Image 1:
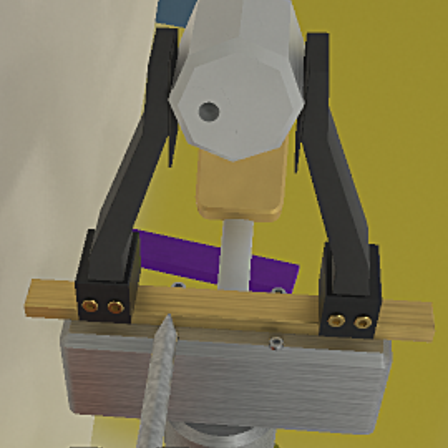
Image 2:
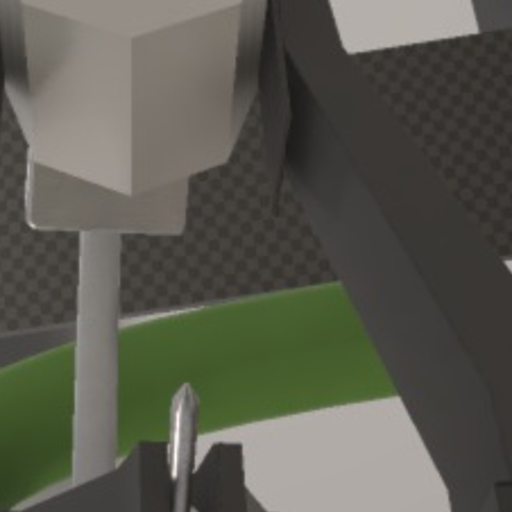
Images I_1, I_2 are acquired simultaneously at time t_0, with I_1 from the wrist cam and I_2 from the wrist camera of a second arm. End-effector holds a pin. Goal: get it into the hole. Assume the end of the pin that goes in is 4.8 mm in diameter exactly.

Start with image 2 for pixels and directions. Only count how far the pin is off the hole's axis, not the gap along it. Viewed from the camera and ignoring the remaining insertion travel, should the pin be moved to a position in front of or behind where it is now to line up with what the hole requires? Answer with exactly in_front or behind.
behind

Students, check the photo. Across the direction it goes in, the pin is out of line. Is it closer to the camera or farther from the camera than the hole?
Closer
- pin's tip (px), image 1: (169, 314)
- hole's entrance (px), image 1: (208, 112)
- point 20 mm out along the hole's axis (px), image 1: (202, 158)
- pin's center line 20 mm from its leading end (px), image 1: (158, 384)
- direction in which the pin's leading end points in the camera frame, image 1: [0.12, -0.78, 0.62]
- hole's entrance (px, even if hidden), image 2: (180, 106)
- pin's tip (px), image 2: (186, 384)
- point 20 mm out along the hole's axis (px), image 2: (176, 191)
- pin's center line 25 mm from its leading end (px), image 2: (182, 447)
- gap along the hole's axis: 68.7 mm
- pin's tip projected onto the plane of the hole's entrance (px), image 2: (203, 140)
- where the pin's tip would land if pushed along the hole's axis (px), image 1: (197, 131)

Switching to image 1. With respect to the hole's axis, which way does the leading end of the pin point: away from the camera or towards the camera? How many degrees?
0 degrees

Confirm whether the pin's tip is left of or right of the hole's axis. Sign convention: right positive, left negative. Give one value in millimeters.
-2.2

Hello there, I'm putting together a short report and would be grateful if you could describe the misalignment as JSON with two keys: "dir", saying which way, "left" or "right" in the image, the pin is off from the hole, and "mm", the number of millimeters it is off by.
{"dir": "left", "mm": 2.2}
